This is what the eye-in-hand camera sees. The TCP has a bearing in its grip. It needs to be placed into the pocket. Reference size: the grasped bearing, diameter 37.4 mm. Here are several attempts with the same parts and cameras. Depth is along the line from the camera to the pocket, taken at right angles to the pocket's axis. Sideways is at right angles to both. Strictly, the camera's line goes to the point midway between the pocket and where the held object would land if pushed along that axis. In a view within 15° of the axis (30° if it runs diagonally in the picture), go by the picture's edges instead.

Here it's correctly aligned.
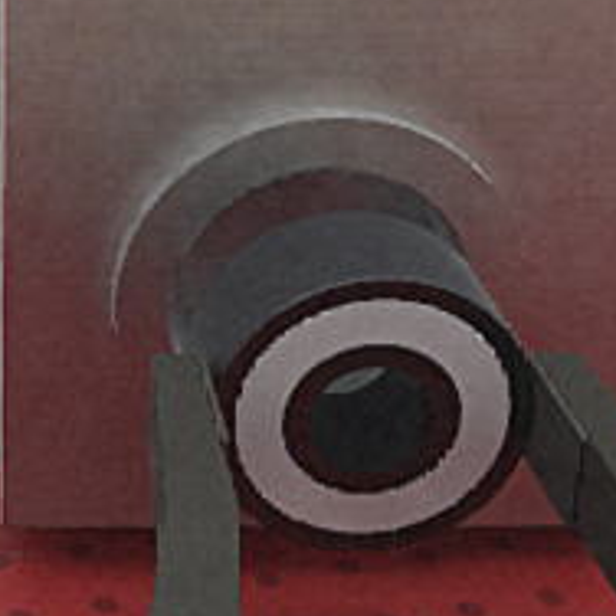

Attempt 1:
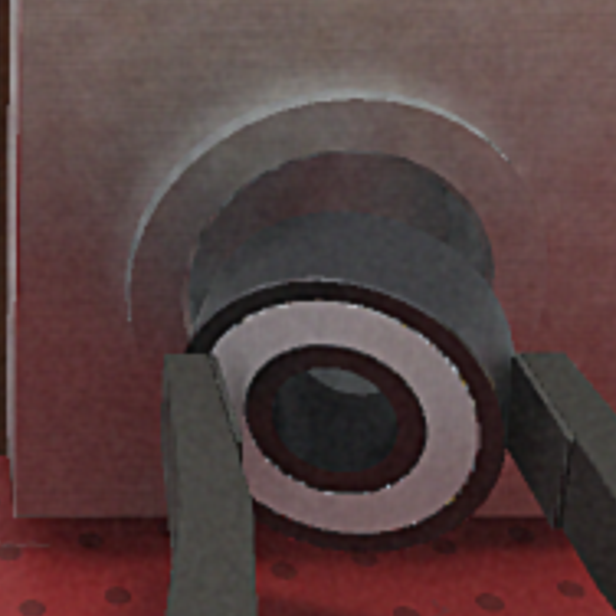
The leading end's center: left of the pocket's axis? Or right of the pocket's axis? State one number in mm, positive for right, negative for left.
-1.2
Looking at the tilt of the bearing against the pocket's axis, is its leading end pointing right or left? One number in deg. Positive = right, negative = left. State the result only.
19.7
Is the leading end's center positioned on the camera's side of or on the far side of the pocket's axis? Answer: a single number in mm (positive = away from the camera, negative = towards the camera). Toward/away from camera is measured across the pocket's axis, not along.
2.9
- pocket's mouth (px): [337, 290]
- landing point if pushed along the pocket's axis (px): [337, 311]

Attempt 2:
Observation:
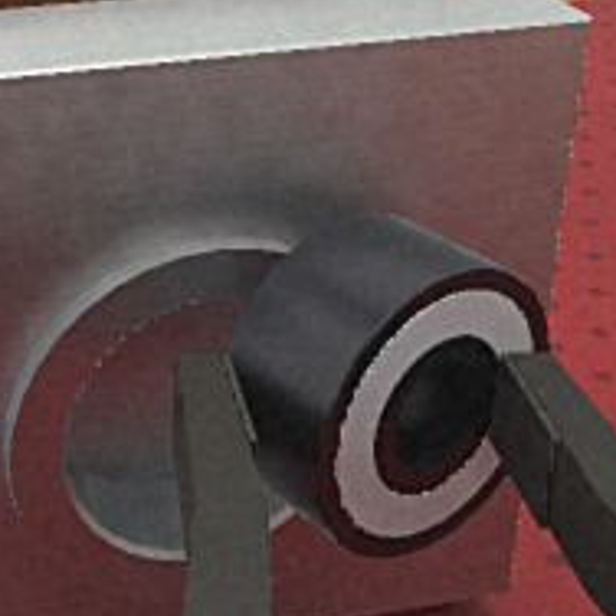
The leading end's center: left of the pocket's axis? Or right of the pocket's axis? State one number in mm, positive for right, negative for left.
19.0
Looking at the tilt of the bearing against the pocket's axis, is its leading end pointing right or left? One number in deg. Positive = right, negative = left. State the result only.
-14.4
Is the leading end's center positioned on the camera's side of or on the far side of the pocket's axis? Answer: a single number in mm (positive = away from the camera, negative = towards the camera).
-4.1
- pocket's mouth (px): [207, 432]
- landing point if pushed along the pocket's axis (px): [308, 323]

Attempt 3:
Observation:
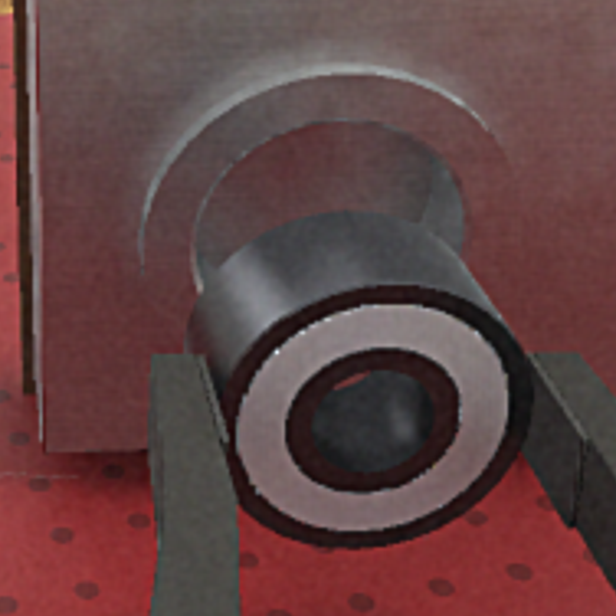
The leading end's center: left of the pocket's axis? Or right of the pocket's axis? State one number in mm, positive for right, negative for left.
-4.9
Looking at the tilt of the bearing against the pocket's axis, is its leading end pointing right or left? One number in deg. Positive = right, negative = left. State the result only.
-3.2
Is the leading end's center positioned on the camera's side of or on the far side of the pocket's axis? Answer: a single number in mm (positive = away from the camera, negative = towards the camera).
-5.3
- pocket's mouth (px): [330, 244]
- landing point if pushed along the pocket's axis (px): [284, 227]

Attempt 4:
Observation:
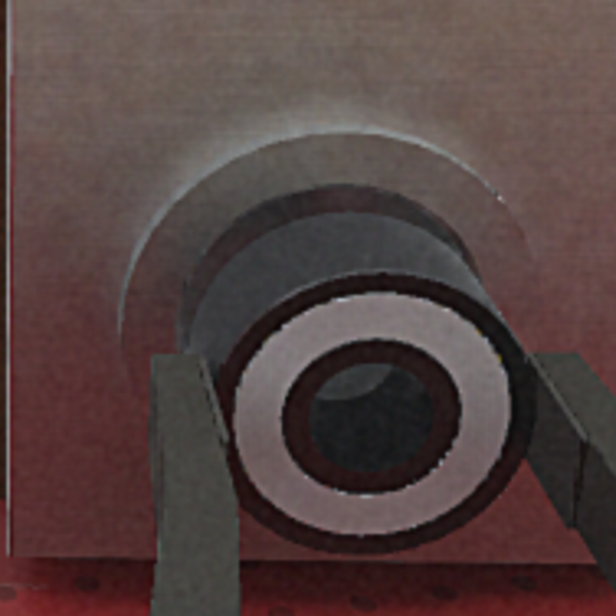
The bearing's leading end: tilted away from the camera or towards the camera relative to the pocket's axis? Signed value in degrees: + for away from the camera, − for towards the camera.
0.1
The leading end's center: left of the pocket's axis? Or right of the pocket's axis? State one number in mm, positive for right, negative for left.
-0.1
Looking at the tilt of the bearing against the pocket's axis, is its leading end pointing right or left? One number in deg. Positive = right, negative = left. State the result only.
0.0
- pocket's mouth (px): [329, 326]
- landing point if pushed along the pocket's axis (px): [328, 326]

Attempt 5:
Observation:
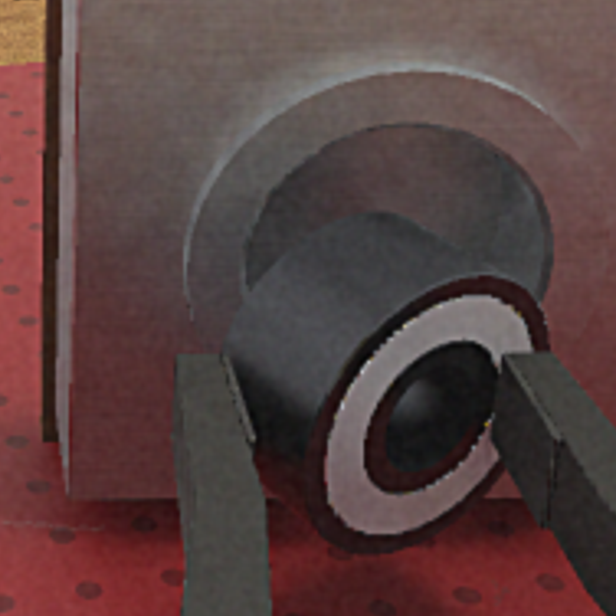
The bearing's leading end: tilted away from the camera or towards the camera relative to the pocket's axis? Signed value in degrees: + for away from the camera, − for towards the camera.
-17.0
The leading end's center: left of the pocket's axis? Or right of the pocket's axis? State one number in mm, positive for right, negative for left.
-11.5
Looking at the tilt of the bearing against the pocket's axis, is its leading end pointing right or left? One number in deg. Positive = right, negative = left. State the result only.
-22.8
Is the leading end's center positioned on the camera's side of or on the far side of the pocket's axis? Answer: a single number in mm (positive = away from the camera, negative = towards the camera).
1.1
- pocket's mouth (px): [396, 266]
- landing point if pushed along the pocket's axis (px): [317, 311]

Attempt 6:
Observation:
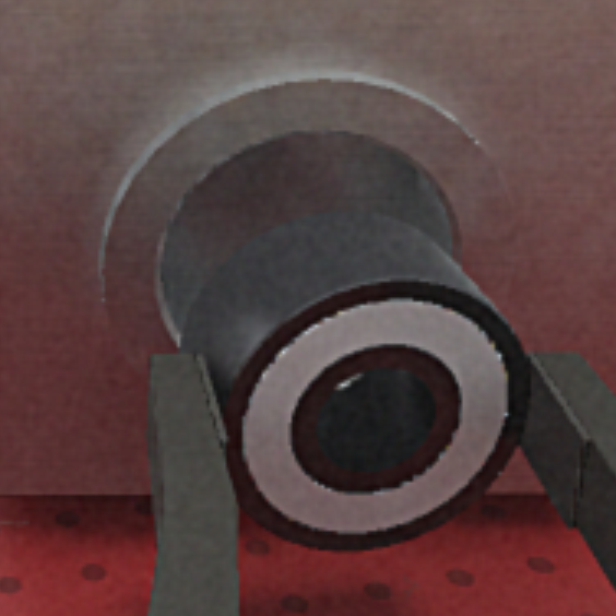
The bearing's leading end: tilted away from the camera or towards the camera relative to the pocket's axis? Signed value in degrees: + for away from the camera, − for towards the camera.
-3.7
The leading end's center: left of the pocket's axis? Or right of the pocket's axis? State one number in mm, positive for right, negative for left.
-2.0
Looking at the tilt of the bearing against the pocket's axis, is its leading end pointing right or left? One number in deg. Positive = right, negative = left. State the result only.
-6.6
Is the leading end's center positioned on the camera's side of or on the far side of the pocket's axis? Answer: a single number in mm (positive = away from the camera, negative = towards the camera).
4.3
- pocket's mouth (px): [307, 269]
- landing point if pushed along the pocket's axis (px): [305, 301]

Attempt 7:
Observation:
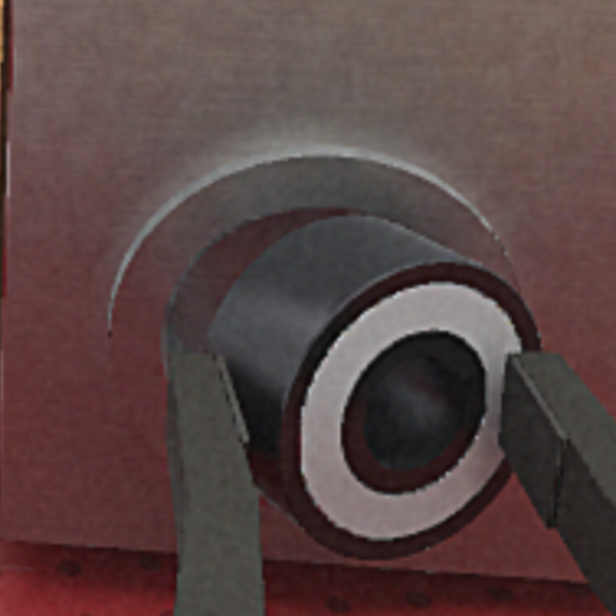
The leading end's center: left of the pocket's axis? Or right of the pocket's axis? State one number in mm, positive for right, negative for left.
1.3
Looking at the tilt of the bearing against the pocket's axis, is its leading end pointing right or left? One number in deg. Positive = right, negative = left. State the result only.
-27.6
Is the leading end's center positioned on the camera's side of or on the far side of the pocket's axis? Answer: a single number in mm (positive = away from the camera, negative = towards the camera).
-3.3
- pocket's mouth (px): [313, 341]
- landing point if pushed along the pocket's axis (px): [318, 318]
